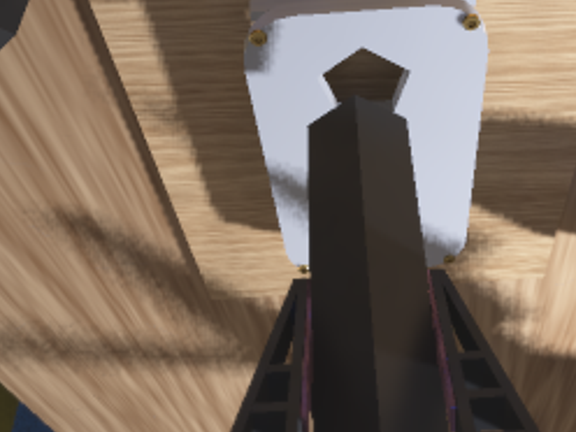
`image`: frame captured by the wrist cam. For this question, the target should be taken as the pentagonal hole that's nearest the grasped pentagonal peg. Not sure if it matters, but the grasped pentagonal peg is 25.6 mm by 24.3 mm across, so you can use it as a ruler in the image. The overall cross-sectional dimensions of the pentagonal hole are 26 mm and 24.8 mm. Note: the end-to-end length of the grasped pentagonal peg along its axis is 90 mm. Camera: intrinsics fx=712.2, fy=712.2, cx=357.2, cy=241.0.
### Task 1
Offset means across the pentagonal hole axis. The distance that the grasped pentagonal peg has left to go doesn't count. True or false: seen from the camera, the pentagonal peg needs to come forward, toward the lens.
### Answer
False
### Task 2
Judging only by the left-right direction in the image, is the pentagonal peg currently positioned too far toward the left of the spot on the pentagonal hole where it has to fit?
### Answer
Yes
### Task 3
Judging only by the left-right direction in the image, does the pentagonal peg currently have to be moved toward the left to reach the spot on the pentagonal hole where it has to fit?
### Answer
No
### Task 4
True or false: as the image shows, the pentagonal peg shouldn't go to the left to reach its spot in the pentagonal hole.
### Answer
True
